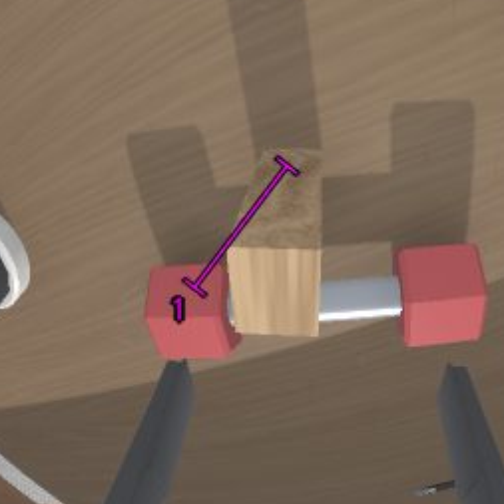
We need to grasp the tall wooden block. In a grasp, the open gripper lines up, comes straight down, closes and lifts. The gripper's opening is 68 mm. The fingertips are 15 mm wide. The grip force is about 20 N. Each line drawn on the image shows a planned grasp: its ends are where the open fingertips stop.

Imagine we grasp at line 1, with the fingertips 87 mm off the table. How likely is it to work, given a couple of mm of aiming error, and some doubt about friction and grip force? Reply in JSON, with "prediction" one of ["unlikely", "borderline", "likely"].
{"prediction": "unlikely"}
